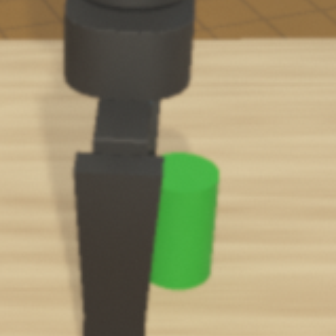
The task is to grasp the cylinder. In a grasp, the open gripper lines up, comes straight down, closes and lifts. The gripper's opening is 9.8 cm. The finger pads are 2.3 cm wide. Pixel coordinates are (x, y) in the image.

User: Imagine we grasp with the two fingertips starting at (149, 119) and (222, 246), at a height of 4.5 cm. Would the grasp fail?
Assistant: No
